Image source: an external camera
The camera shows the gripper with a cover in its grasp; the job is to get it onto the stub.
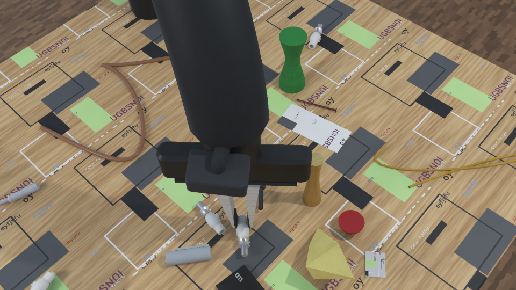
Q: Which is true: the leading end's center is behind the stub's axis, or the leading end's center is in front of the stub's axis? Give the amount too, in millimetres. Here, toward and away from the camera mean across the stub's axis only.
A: Unclear from this view: probably between 7.0 mm in front and 5.0 mm behind. A closer look or another angle would help.
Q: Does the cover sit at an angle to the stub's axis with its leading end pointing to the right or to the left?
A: left
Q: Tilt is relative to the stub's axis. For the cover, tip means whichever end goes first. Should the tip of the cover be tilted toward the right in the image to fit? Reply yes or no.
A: yes
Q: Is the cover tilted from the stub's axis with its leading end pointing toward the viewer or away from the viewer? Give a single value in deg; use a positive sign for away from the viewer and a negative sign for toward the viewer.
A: -1
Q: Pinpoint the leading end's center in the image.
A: [241, 217]
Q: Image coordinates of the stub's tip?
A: [260, 209]
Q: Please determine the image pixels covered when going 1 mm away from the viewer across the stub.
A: 0.4
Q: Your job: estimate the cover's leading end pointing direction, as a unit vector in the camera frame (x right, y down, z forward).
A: [-0.09, -0.82, 0.56]
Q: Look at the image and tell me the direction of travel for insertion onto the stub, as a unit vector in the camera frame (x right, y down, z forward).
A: [0.02, -0.82, 0.58]
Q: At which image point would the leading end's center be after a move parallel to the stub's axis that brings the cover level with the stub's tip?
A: [242, 209]
